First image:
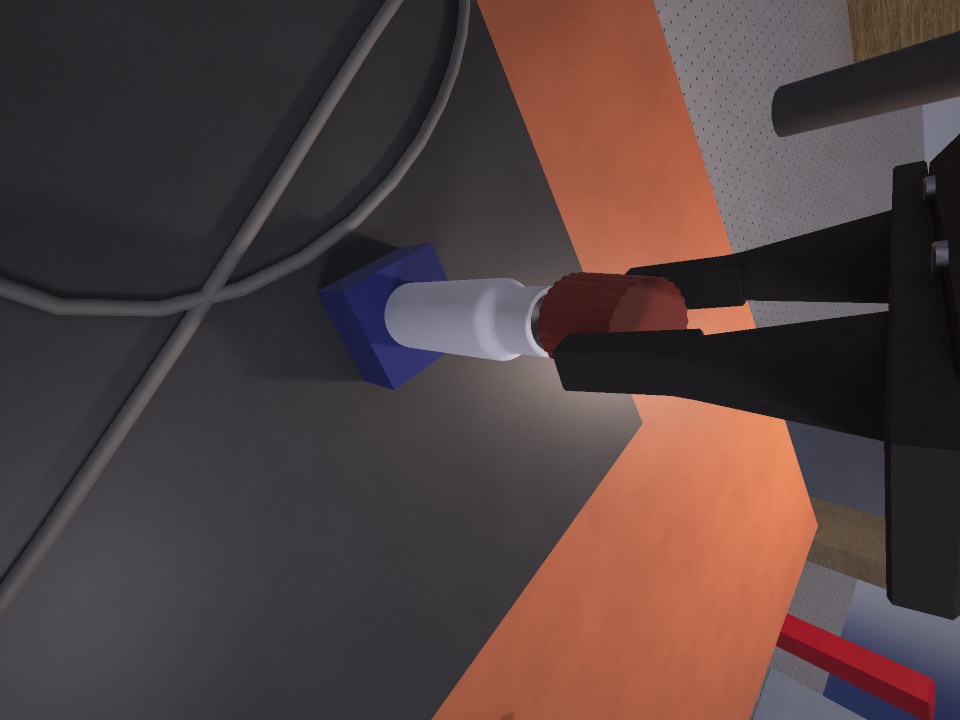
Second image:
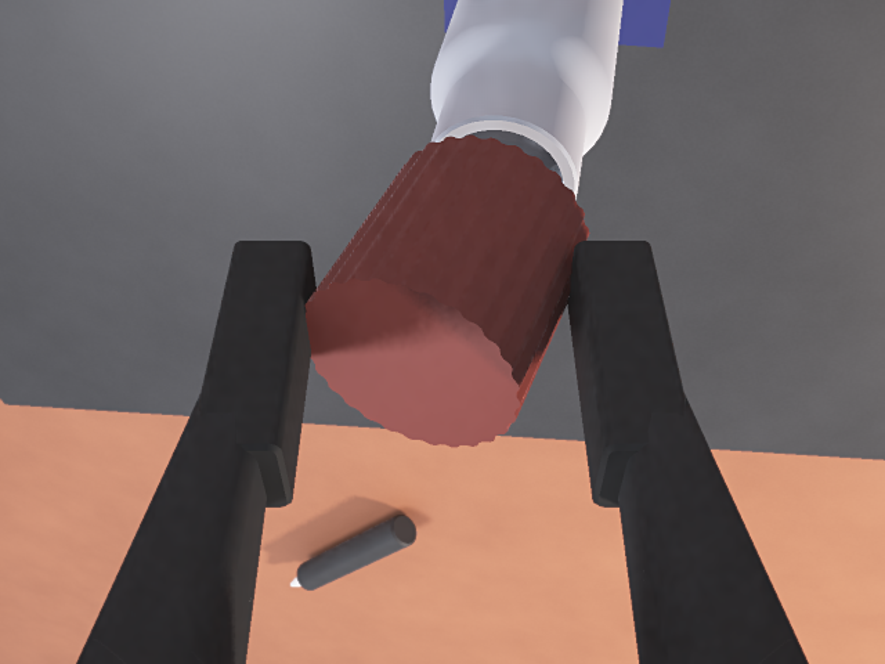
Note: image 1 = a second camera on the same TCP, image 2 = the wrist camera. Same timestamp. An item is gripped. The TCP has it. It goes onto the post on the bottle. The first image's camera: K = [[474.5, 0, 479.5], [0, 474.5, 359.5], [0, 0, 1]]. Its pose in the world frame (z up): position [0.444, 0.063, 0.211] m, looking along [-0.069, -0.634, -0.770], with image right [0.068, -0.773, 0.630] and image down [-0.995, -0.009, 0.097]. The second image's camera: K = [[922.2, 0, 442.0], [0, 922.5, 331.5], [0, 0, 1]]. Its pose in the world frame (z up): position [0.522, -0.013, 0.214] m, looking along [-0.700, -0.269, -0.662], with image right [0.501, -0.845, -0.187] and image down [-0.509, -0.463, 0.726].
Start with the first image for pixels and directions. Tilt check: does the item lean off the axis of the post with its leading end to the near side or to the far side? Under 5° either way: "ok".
Far side
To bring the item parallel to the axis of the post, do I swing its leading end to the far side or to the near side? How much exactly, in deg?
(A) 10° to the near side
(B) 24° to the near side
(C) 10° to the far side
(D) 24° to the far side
A
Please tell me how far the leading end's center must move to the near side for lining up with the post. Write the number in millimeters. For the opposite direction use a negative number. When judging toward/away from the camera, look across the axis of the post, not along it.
-0.4
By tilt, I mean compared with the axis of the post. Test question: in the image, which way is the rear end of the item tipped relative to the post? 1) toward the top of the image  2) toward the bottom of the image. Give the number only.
2
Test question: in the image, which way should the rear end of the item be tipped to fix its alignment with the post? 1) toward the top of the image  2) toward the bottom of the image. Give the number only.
1
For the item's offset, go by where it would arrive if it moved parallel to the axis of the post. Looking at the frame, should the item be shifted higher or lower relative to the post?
Lower
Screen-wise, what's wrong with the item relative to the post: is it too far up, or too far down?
It's too far up on the screen.
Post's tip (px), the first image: (551, 321)
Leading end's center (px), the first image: (576, 319)
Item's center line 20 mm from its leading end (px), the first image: (628, 329)
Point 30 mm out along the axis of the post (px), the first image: (640, 326)
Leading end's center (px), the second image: (489, 223)
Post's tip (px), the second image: (499, 183)
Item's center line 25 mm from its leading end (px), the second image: (413, 358)
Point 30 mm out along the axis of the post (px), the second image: (461, 343)
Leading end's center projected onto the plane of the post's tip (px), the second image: (500, 178)
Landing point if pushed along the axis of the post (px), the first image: (550, 318)
